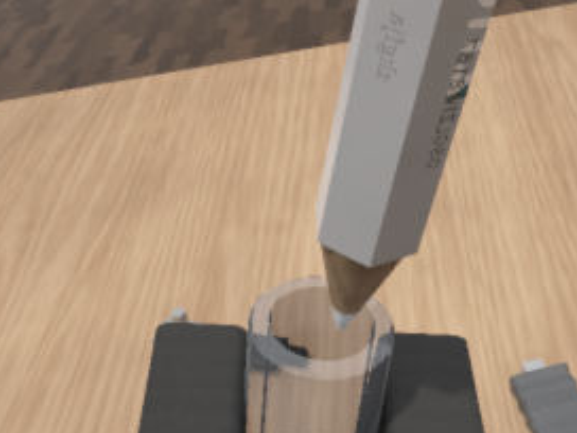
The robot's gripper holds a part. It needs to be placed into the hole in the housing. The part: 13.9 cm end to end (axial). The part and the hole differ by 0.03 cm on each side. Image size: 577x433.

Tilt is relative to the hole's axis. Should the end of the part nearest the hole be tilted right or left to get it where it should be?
right
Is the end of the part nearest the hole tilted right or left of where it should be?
left
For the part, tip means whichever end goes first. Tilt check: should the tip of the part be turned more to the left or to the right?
right
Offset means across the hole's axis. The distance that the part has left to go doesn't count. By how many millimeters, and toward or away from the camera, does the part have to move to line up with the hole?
2.0 mm away from the camera.
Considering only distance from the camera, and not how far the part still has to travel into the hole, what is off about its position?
It is too close to the camera
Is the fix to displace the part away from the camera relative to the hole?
Yes
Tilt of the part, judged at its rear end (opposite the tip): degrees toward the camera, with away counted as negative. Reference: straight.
3°
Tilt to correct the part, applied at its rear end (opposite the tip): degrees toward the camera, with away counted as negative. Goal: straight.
-3°
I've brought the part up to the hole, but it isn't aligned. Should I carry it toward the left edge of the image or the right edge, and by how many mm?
The left edge, 1.8 mm
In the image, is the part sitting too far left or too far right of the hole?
Right
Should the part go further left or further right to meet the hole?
left
